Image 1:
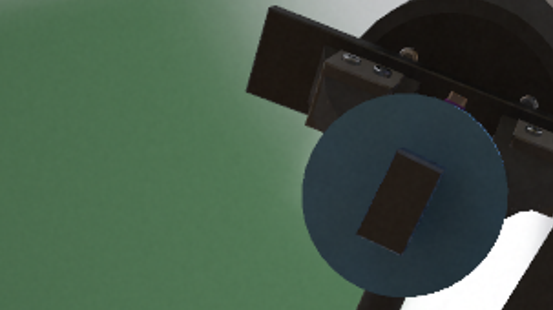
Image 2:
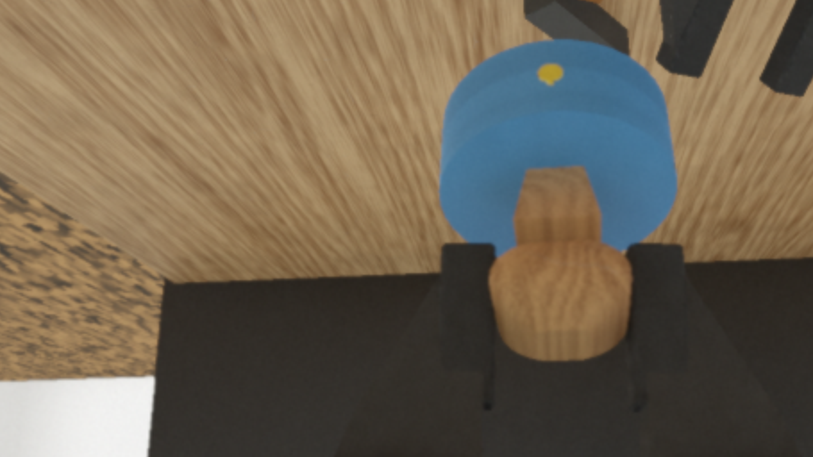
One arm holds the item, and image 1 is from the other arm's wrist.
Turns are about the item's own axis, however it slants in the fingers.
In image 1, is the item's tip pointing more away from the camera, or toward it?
Toward
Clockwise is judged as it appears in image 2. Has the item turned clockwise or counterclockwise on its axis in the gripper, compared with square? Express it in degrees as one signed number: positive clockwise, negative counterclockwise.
-5
